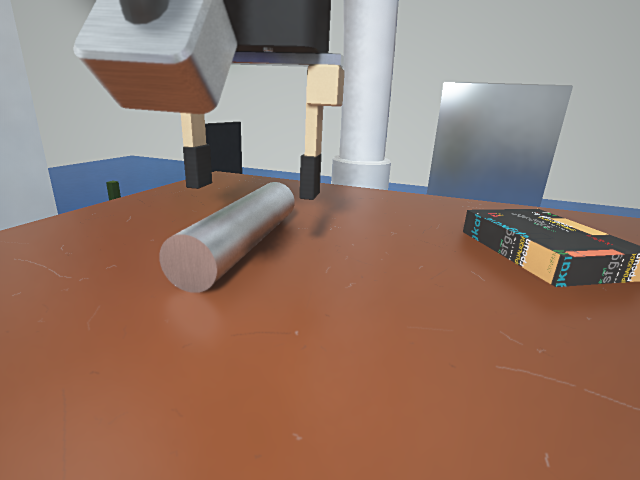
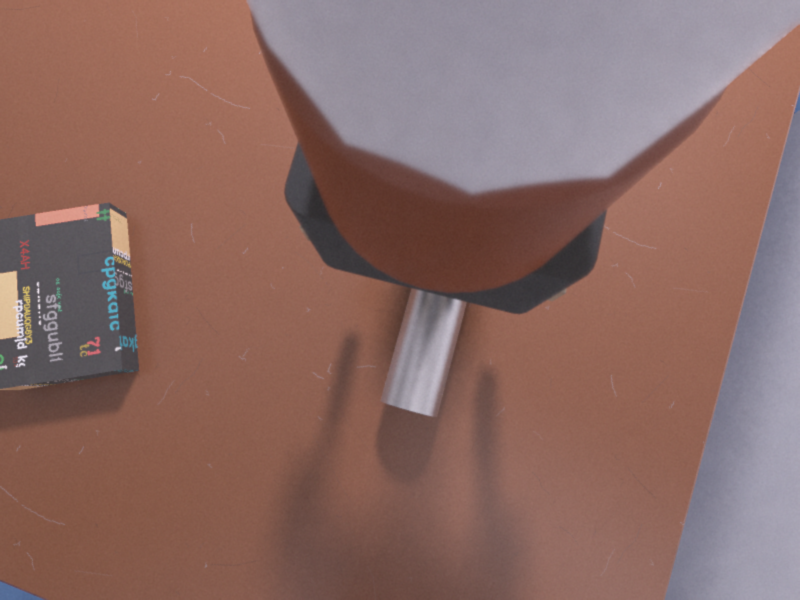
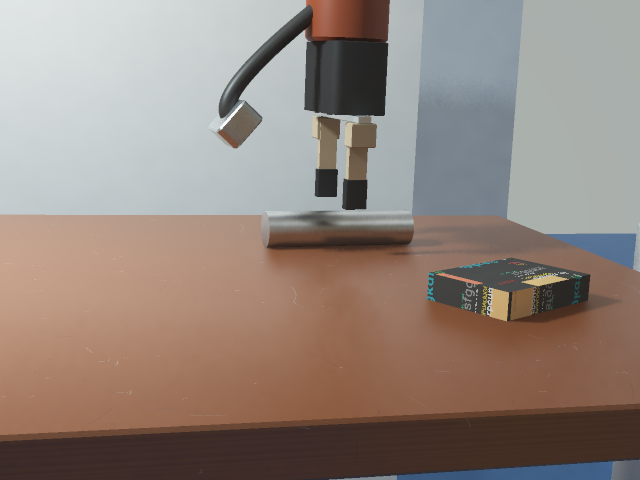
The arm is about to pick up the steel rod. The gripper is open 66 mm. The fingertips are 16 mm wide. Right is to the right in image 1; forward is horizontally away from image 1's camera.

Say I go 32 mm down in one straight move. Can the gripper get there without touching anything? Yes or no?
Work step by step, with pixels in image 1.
Path of the gripper's tip: (253, 190) to (254, 237)
Height above the table: 41 mm to 9 mm
Nothing is in the way.
Answer: Yes
